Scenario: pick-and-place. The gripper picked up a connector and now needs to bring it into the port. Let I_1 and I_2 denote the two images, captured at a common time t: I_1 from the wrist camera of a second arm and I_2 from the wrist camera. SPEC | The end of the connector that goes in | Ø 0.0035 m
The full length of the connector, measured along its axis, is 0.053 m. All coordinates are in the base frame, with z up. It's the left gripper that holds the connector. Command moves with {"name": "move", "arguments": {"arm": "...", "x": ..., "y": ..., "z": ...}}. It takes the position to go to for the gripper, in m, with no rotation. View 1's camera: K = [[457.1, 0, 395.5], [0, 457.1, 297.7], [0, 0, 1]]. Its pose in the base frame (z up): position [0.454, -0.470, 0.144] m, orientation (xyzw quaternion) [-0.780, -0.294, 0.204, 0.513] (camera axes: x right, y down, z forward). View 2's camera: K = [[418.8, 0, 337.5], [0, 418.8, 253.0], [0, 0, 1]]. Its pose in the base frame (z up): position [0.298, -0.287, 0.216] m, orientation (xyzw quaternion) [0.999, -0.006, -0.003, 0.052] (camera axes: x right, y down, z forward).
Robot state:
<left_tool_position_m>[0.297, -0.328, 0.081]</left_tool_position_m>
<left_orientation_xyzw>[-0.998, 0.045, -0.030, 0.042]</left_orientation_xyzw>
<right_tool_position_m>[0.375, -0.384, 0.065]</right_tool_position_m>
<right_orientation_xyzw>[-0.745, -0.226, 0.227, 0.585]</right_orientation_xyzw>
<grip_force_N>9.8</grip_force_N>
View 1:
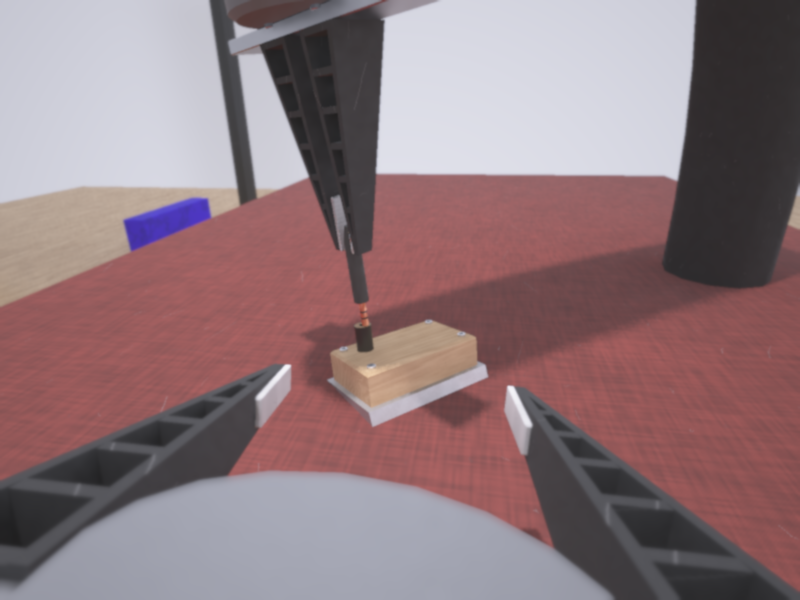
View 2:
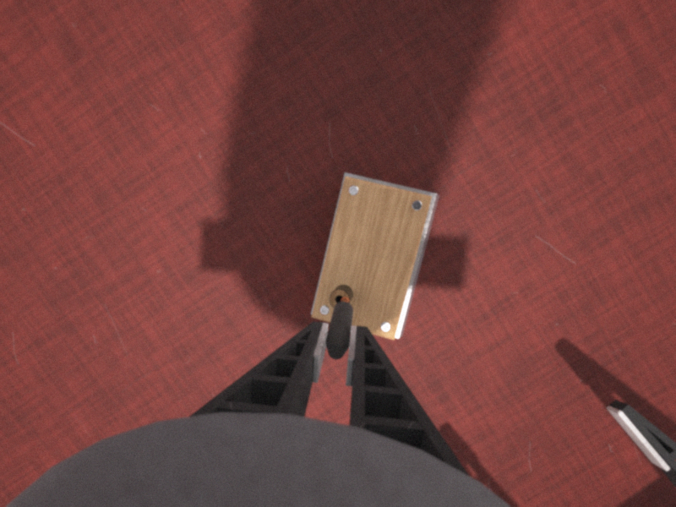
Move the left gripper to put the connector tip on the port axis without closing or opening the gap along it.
{"name": "move", "arguments": {"arm": "left", "x": 0.294, "y": -0.328, "z": 0.081}}
